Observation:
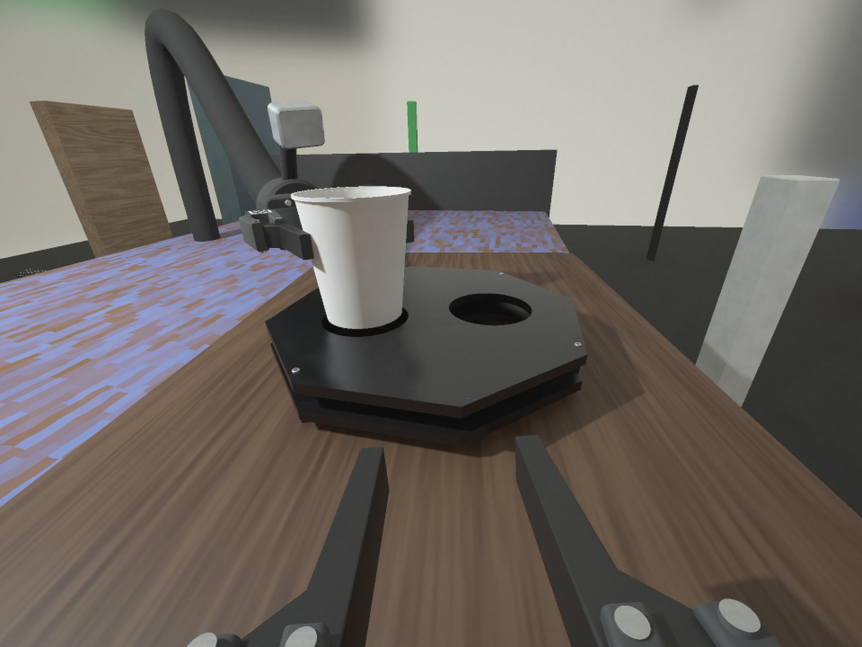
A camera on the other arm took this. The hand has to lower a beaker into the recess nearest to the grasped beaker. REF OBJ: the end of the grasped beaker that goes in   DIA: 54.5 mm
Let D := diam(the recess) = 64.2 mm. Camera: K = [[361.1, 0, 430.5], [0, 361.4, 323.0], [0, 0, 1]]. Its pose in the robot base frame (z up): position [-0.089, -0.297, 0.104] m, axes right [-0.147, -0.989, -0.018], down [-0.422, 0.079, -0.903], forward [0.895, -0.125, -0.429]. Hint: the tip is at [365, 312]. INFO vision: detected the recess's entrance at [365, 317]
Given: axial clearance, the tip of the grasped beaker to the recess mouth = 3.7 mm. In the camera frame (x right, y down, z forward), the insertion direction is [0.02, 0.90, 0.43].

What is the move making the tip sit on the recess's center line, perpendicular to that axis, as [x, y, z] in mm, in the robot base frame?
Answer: [0.0, 0.0, 0.0]
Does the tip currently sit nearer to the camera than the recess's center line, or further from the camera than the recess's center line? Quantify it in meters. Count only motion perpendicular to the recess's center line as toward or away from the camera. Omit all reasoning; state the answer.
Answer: 0.0000 m
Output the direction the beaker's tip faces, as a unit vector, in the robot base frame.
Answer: [0.00, 0.00, -1.00]
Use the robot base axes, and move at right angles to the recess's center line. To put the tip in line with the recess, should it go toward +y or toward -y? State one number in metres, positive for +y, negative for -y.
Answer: 0.0000
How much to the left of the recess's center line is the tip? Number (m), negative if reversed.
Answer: 0.0000
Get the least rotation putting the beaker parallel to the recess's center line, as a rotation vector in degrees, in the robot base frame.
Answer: [0, 0, 0]
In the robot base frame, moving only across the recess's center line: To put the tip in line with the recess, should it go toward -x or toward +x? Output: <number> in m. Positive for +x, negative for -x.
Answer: 0.0000
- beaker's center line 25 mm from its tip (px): [361, 280]
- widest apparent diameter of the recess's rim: 87 px
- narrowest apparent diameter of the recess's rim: 35 px
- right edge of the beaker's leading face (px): [401, 309]
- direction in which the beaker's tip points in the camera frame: [0.02, 0.90, 0.43]
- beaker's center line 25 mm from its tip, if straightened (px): [361, 280]
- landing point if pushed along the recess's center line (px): [365, 317]
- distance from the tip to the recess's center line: 0.0000 m
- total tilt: 0°
